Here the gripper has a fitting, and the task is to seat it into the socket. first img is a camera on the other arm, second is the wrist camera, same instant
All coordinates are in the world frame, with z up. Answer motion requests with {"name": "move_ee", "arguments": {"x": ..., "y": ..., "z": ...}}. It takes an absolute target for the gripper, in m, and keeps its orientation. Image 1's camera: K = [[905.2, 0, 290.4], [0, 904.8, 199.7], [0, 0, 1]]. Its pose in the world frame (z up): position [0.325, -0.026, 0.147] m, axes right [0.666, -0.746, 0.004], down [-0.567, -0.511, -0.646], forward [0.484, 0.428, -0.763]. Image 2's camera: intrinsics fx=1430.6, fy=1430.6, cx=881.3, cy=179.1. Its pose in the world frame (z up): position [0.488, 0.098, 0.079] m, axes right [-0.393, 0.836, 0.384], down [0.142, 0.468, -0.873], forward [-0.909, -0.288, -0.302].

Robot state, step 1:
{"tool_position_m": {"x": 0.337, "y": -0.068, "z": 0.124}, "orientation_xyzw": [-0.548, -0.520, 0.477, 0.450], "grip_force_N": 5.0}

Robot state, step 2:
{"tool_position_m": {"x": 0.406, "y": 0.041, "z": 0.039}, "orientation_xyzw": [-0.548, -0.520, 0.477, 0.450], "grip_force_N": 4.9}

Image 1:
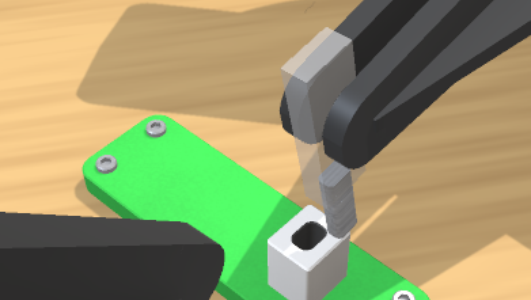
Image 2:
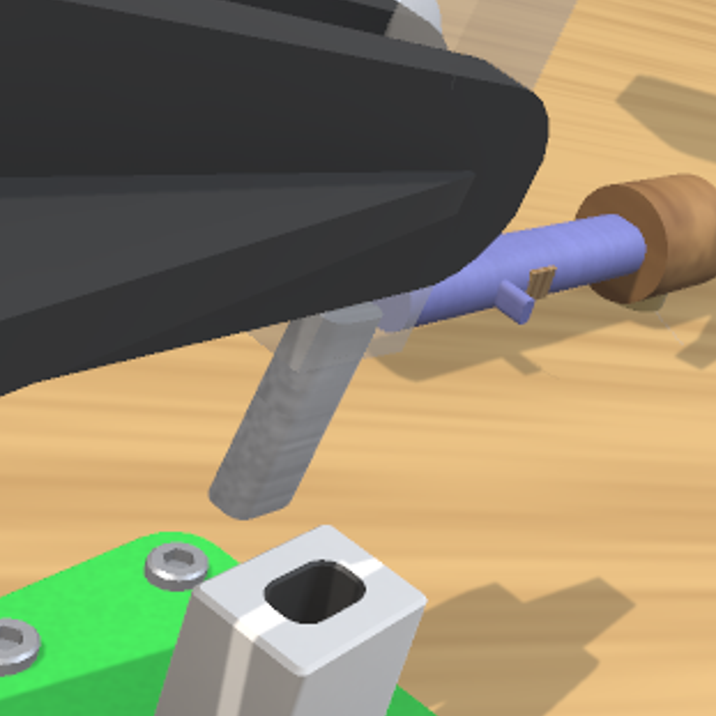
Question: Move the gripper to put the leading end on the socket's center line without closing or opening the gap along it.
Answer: {"name": "move_ee", "arguments": {"x": 0.403, "y": 0.047, "z": 0.039}}
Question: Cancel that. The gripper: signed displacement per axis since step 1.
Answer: {"x": 0.069, "y": 0.109, "z": -0.085}
